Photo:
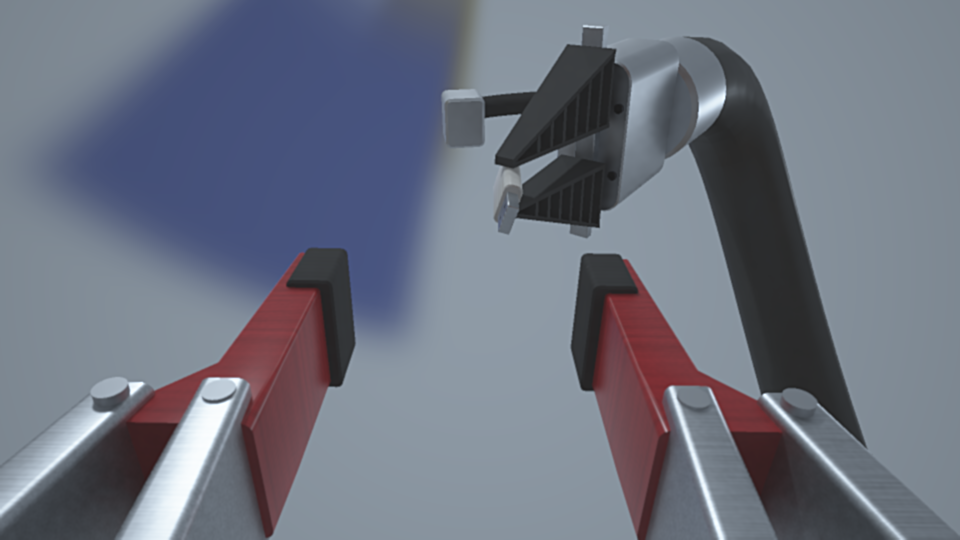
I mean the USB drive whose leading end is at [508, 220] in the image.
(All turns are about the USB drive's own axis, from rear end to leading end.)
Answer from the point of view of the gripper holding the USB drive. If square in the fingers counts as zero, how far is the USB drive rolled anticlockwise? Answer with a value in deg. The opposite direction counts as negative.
18
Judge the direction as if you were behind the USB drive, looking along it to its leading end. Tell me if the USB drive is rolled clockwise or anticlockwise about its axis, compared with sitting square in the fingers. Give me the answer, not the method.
Anticlockwise
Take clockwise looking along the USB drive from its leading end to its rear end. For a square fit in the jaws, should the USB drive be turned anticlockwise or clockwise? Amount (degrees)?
Anticlockwise, 18°
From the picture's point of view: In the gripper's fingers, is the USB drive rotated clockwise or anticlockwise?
Clockwise
